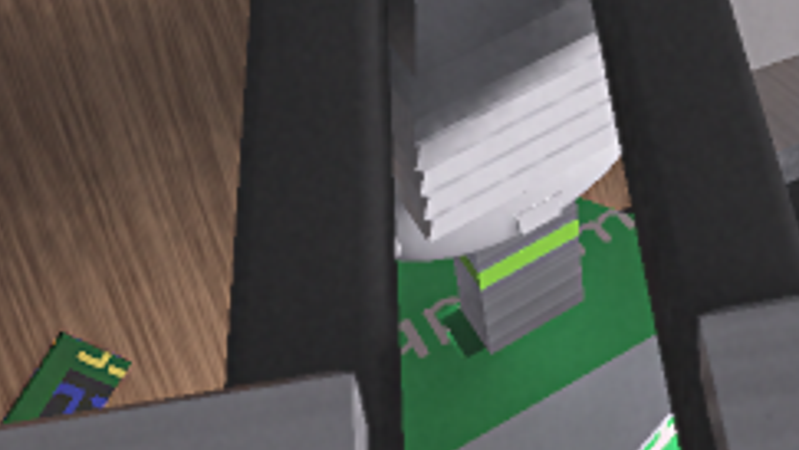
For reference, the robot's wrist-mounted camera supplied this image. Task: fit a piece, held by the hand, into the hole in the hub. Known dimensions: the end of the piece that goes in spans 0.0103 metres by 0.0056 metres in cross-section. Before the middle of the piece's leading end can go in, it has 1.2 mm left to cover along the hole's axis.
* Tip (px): [523, 307]
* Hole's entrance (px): [506, 305]
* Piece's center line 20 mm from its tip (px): [507, 171]
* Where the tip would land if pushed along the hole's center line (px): [526, 316]

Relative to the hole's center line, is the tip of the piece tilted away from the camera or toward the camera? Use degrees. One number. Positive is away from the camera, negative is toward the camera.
17

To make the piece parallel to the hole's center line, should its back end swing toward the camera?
No

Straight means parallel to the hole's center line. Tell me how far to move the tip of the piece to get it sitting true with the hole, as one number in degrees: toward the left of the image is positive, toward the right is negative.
-7°

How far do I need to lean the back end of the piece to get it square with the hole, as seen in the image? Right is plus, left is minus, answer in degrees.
-7°

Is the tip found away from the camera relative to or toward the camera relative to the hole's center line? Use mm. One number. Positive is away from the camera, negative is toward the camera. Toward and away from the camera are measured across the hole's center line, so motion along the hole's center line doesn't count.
-2.7

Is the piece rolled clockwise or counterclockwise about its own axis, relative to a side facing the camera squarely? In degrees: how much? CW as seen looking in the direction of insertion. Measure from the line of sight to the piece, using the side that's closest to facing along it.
24 degrees counterclockwise

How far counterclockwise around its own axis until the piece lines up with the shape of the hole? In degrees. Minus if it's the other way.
-4
